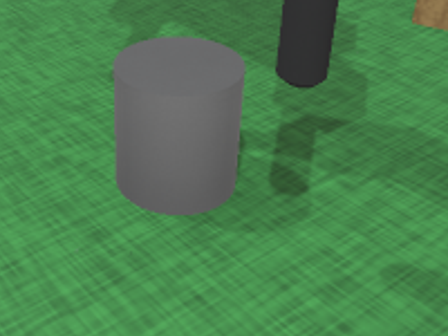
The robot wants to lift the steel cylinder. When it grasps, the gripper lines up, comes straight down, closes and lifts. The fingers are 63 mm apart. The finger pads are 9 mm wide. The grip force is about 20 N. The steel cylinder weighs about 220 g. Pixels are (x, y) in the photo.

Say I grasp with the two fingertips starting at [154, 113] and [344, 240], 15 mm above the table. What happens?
A finger hits the steel cylinder on the way in.
